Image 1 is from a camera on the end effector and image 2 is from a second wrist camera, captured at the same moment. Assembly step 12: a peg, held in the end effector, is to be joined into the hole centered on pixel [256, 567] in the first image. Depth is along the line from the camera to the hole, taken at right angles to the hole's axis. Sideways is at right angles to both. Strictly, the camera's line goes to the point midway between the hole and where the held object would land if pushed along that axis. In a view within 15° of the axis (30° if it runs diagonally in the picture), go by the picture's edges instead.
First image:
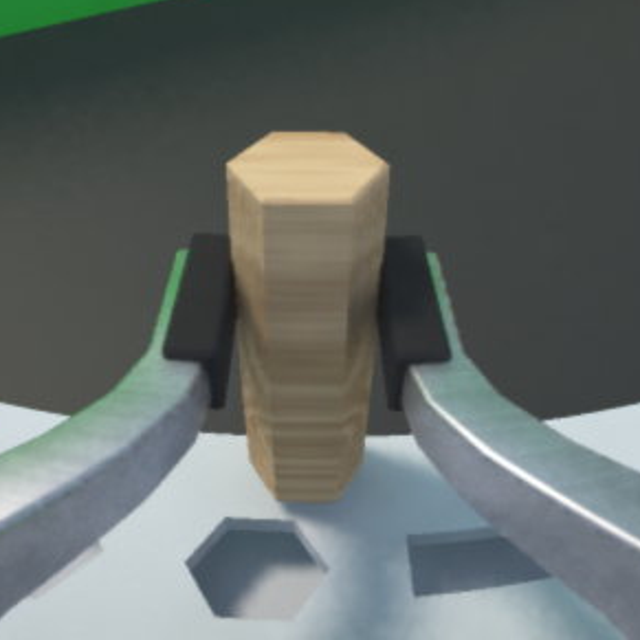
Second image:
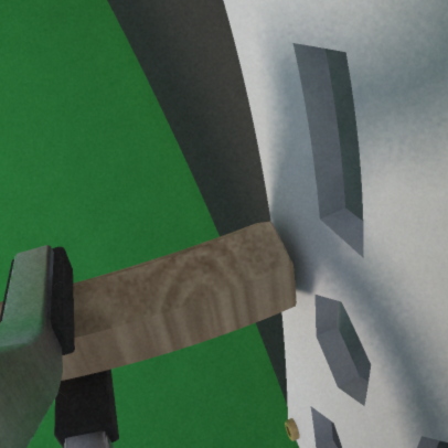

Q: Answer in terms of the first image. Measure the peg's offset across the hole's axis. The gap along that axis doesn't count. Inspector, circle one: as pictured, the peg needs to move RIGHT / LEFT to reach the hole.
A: Left
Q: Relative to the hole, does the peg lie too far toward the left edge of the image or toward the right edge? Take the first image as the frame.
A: It lies too far toward the right edge.
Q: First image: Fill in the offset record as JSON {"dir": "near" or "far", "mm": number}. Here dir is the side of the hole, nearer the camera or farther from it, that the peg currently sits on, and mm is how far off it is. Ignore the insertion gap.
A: {"dir": "far", "mm": 17}
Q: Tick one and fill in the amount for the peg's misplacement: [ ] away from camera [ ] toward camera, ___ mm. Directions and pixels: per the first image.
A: Away from camera, 17 mm
